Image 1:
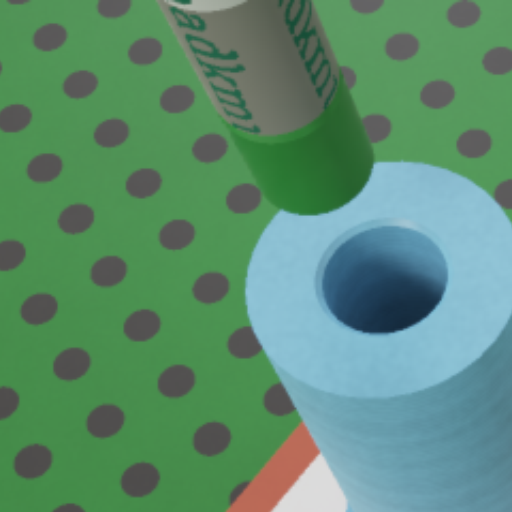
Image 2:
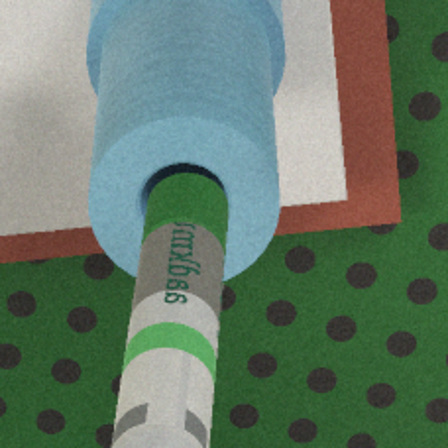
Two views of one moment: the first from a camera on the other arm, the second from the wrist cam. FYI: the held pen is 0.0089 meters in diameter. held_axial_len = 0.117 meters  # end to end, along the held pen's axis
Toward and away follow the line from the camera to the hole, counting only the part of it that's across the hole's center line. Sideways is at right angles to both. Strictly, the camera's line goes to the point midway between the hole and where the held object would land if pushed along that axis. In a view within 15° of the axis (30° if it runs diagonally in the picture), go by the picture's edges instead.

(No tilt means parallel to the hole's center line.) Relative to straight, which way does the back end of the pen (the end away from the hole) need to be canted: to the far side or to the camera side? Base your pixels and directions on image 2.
Camera side
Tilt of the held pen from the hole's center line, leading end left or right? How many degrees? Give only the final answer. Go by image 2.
right, 3°
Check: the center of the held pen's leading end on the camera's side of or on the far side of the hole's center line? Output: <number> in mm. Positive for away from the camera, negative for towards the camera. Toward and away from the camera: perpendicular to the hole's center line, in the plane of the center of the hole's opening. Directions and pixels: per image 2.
-4.7
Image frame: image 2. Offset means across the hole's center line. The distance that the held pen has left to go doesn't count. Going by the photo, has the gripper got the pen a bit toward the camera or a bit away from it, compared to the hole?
A bit toward the camera, 4.7 mm.
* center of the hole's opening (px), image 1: (383,276)
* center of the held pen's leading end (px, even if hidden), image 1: (317,170)
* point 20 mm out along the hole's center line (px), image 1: (322,120)
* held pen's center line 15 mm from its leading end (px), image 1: (260,51)
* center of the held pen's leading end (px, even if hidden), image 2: (188,204)
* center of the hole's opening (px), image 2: (183,204)
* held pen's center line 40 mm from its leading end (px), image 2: (164,411)
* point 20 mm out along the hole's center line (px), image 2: (182,289)
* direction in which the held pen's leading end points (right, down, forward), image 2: [0.10, -0.54, 0.84]
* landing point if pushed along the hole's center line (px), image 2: (188,167)
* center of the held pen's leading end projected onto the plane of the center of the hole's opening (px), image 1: (346,239)
